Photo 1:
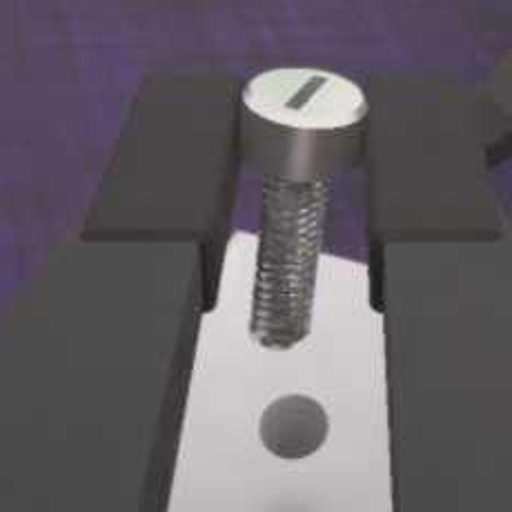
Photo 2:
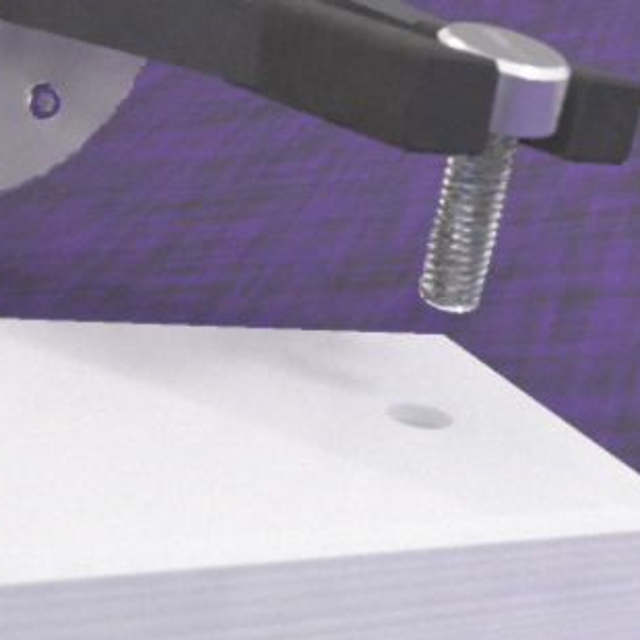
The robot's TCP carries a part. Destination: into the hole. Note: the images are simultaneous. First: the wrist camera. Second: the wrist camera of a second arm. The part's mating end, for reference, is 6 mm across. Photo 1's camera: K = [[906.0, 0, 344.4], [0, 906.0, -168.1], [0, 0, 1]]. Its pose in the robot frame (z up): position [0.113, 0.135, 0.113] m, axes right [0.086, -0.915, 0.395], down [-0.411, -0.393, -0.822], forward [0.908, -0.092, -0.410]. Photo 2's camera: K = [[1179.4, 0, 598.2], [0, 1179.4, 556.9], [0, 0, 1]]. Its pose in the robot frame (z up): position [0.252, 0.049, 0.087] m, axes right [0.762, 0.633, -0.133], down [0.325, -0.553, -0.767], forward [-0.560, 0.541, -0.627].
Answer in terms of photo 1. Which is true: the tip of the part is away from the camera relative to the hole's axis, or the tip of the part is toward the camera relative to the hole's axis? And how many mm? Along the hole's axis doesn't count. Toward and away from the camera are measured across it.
Away, 0.1 mm

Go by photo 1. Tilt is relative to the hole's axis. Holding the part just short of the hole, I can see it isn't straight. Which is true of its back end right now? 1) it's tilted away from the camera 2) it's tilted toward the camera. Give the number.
1

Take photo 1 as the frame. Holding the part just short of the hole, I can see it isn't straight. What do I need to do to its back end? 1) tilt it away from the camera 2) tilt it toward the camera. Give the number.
2

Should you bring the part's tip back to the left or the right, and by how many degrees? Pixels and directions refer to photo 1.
The right, 7°

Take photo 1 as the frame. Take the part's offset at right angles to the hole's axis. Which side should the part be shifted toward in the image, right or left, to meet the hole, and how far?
Right, 1.2 mm

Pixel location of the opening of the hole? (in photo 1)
(294, 425)

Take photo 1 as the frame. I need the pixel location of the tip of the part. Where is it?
(278, 329)

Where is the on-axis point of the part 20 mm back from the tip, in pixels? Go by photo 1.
(302, 130)

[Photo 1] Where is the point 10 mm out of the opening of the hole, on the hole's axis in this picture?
(292, 345)

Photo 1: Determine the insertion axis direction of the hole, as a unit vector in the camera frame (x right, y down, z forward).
[0.00, 0.95, 0.30]

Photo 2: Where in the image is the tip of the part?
(448, 298)

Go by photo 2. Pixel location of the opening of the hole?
(419, 415)

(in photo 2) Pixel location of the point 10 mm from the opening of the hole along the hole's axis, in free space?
(436, 318)

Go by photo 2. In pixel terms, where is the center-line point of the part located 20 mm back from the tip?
(497, 88)

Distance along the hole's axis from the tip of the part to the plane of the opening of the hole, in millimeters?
11.9 mm

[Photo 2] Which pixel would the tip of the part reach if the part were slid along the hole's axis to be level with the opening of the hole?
(428, 414)

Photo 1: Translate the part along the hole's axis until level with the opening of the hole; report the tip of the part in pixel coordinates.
(281, 425)

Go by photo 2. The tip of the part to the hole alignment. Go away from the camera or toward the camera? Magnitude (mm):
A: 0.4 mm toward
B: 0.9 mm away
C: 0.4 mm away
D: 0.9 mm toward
D

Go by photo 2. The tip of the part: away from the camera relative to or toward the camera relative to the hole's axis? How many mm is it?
Away, 0.9 mm
